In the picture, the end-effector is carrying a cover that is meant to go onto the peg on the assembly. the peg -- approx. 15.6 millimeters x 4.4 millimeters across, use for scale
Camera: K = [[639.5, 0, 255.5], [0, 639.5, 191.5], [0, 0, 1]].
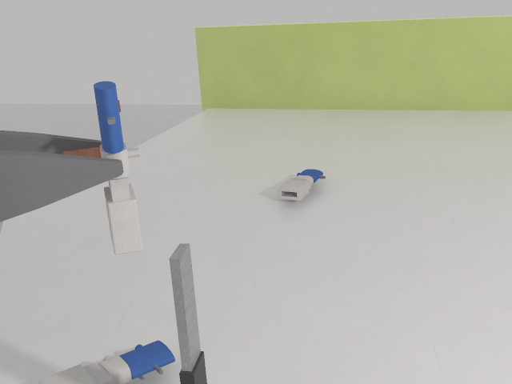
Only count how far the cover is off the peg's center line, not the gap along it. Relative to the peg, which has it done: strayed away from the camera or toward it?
away
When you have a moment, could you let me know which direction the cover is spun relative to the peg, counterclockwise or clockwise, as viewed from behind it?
Counterclockwise
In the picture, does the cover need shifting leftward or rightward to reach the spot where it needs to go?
It needs shifting rightward.
